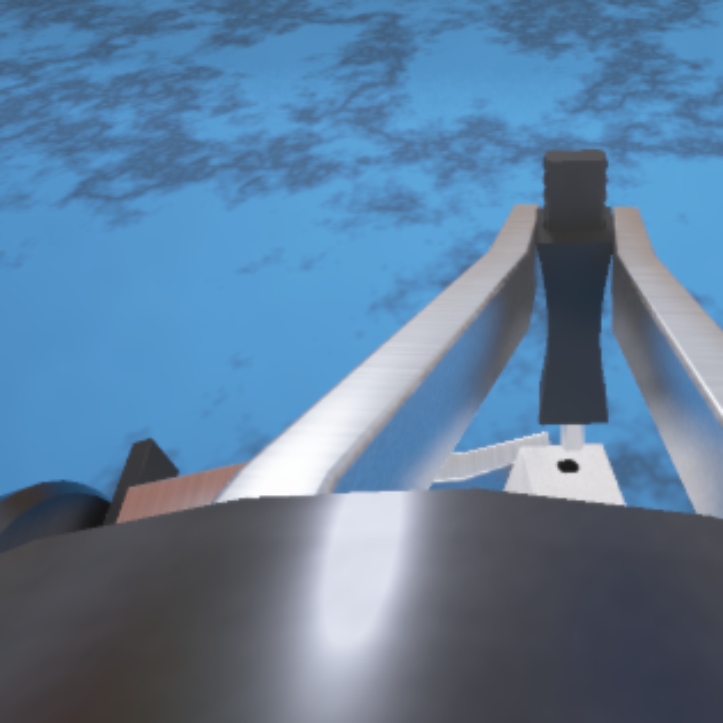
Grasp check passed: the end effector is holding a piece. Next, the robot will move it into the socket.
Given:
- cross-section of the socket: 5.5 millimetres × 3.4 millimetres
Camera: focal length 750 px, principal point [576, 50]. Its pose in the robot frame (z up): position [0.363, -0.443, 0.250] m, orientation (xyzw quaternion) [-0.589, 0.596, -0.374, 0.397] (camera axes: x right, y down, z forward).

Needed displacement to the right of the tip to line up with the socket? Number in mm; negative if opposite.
0.8

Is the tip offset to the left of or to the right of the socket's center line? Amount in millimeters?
left, 0.8 mm

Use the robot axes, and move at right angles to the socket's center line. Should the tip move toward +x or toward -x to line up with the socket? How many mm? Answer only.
+x, 3.3 mm

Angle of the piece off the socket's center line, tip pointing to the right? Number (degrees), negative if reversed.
14.6

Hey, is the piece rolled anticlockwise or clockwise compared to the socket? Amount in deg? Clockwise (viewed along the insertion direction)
Unclear from this view: somewhere between 33.0 degrees clockwise and 2.0 degrees clockwise. I'd look again from closer, or from another side.

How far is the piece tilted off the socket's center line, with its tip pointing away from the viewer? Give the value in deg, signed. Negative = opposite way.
10.7

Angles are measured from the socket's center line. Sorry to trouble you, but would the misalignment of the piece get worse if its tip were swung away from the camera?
Yes

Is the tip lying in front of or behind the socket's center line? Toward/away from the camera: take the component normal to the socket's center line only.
in front

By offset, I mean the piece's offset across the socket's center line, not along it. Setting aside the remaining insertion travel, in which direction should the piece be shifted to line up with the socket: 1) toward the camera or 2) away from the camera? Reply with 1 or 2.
2

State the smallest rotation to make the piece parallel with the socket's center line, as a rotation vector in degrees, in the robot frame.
[17, 5, 0]

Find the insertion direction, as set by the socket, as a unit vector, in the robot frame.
[-0.08, 0.33, -0.94]

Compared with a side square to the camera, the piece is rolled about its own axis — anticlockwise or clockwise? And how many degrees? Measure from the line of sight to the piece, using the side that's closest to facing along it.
Can't tell exactly from this view: probably between 2.0 degrees clockwise and 30.0 degrees anticlockwise. A closer look or another angle would help.

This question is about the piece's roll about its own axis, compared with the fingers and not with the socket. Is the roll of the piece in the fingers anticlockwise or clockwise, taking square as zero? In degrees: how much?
Can't tell exactly from this view: somewhere between 1.0 degrees clockwise and 30.0 degrees anticlockwise. A closer look or another angle would help.

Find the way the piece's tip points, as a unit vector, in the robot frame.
[0.01, 0.04, -1.00]

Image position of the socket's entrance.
[568, 466]

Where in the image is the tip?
[572, 445]

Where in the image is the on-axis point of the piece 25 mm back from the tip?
[573, 359]

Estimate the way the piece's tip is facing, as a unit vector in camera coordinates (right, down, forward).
[-0.01, 0.91, 0.42]

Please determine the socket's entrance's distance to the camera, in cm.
19.1 cm

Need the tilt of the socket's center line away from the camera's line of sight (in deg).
44.6 degrees

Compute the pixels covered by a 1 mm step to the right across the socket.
4.6

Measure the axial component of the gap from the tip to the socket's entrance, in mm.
9.3 mm

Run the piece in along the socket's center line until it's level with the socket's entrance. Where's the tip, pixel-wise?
[559, 477]
